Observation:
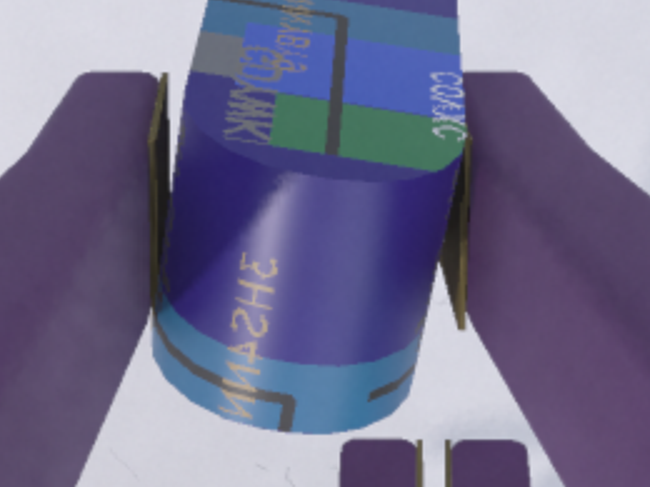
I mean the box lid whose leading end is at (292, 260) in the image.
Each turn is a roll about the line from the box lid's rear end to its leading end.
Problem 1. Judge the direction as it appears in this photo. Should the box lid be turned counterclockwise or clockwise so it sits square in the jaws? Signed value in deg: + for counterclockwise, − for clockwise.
4
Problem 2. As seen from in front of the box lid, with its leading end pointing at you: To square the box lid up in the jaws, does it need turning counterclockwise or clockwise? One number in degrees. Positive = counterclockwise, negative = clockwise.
-4
